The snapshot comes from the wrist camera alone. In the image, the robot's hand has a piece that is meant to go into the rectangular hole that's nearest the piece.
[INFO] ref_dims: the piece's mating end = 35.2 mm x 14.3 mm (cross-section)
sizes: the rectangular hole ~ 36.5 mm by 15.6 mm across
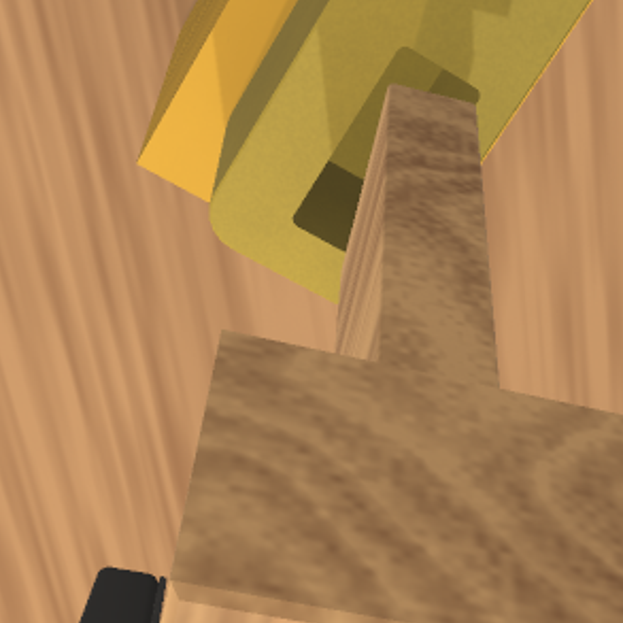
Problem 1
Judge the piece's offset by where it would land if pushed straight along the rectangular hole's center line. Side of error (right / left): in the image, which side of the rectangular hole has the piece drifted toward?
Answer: Right
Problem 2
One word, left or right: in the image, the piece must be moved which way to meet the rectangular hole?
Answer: left
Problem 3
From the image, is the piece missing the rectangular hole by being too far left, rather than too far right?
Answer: No
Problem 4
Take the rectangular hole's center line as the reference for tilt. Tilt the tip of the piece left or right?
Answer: Left
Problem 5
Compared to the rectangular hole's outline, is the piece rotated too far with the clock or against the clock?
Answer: against
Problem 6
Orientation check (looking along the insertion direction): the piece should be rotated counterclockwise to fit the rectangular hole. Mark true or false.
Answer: False
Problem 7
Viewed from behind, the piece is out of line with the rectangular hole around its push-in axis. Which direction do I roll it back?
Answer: Clockwise
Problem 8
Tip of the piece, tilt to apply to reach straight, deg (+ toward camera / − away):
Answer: -2°
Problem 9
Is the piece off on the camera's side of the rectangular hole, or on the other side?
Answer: the other side
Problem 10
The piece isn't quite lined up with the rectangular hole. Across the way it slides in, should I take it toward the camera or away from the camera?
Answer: toward
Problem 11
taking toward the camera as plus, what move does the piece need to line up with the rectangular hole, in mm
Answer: +2.7 mm
